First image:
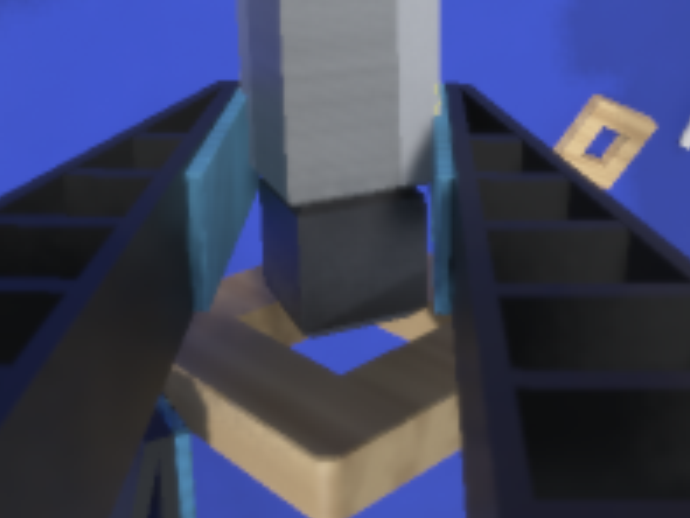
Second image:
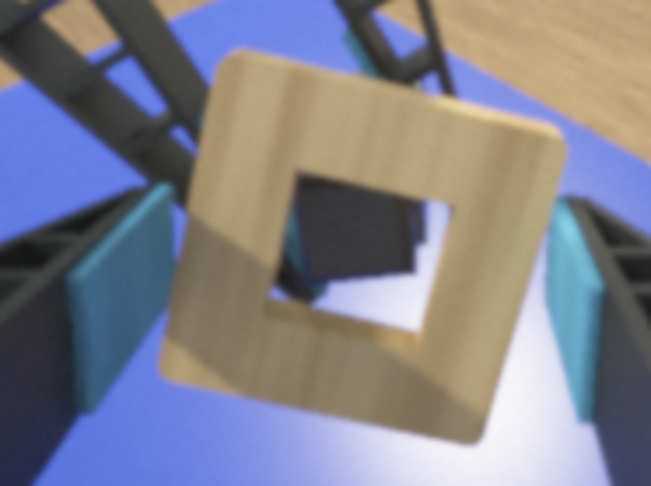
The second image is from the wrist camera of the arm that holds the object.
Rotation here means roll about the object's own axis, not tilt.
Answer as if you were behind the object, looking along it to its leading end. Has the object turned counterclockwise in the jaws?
no
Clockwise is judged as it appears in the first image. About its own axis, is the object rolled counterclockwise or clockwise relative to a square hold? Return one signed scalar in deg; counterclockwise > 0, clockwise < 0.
13
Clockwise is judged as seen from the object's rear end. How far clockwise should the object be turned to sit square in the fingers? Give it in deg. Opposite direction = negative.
-13
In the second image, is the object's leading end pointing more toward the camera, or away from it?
away
